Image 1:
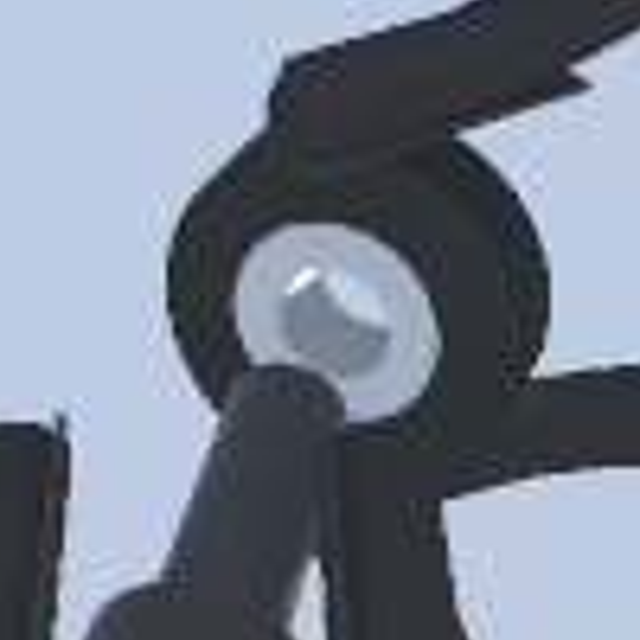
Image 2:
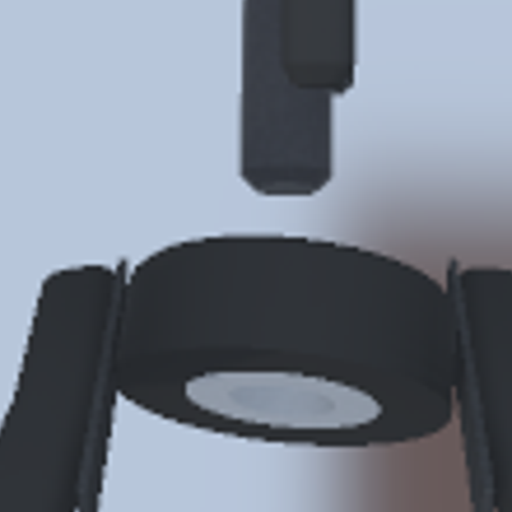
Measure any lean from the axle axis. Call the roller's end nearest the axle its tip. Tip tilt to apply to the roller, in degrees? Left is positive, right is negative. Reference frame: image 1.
-11°
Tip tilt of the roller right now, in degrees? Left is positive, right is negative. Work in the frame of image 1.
+11°
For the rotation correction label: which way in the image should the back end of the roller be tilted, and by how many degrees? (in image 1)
Left, 11°
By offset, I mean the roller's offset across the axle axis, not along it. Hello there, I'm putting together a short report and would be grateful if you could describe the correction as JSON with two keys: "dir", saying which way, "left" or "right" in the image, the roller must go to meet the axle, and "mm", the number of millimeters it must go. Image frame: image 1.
{"dir": "left", "mm": 1.1}
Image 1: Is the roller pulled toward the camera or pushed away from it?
pulled
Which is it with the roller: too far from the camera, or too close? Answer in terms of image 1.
Too close to the camera, 1.1 mm.
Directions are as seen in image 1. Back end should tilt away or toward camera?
toward
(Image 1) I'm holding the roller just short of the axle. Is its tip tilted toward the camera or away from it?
Toward the camera.
